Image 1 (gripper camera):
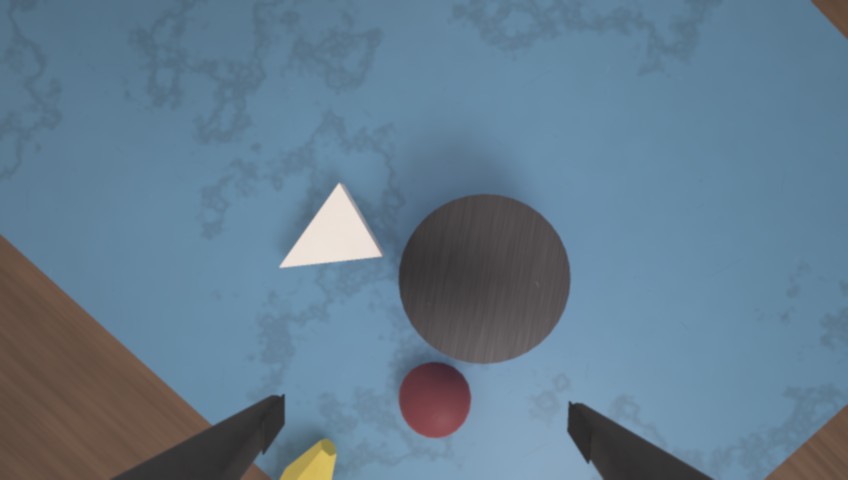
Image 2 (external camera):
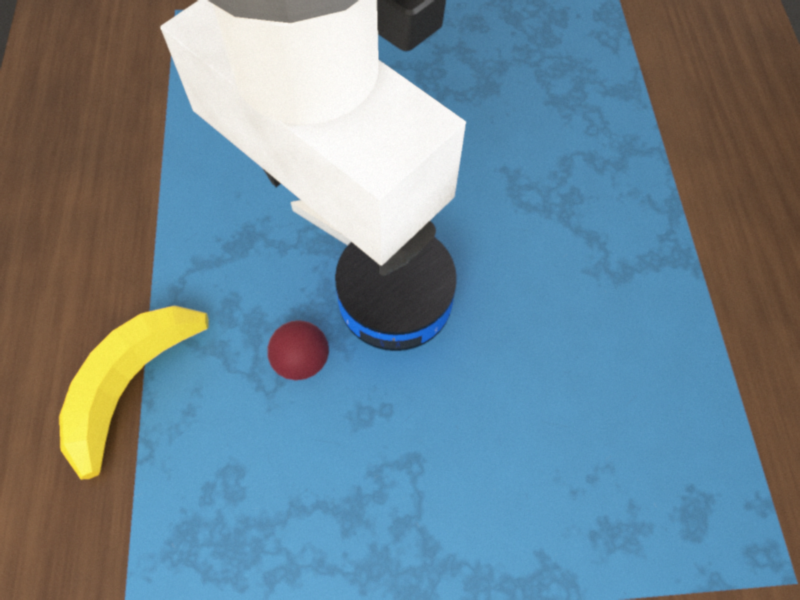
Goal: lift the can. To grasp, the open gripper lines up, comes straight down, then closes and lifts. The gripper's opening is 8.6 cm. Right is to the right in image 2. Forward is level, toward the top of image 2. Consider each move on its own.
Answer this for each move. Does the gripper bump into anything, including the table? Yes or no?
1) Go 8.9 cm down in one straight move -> Yes
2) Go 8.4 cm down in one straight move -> Yes
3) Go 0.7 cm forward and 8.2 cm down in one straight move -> Yes
